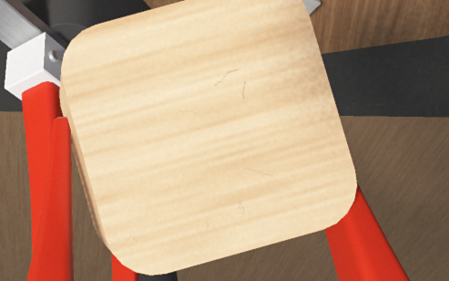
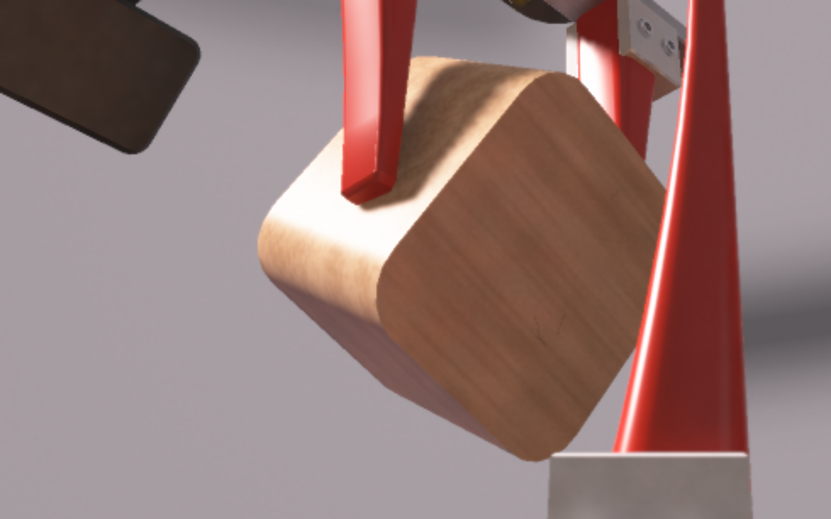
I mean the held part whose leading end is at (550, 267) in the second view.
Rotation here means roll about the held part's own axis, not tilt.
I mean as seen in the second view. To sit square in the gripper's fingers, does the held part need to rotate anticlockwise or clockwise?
Anticlockwise
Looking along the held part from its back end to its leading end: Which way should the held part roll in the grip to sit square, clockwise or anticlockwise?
Clockwise
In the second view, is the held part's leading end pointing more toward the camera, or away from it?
Toward
